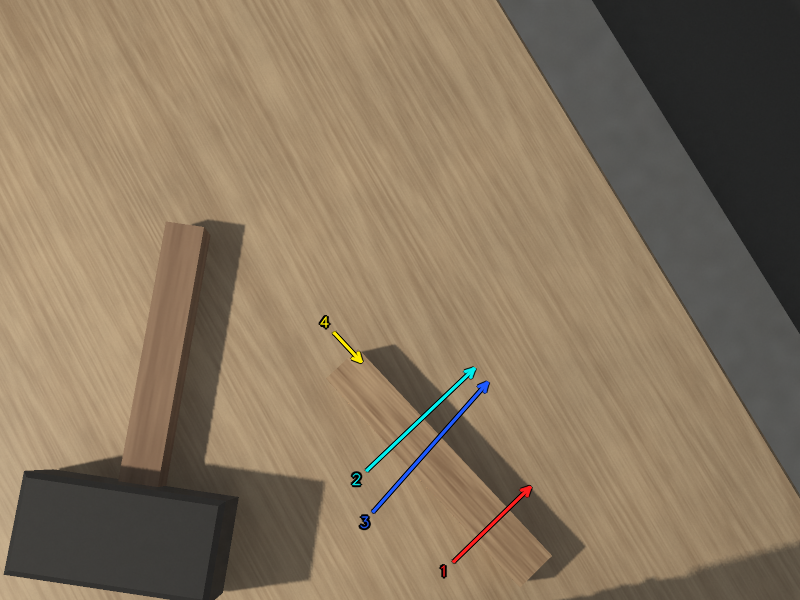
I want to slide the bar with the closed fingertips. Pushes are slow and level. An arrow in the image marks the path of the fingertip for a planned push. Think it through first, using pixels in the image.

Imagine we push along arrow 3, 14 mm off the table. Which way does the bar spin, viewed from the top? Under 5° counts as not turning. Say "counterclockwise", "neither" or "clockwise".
Center of mass: (436, 465)
Path: (373, 511) to (487, 383)
Looking along the push, its line passes 10 mm left of the center of mass.
Pushing on the left turns it clockwise.
Answer: clockwise
